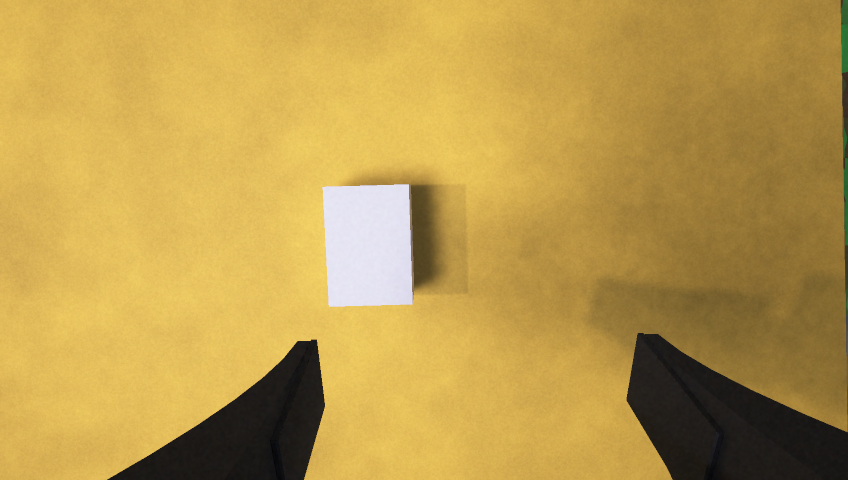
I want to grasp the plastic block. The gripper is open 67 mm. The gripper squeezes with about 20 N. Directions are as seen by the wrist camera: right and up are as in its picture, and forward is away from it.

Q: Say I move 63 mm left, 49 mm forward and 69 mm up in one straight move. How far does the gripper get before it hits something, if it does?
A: All the way

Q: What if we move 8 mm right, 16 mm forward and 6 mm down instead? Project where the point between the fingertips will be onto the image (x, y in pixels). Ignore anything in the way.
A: [501, 375]

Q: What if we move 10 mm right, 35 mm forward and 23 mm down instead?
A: [495, 415]

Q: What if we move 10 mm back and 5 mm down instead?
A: [482, 410]

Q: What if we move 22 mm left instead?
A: [372, 370]
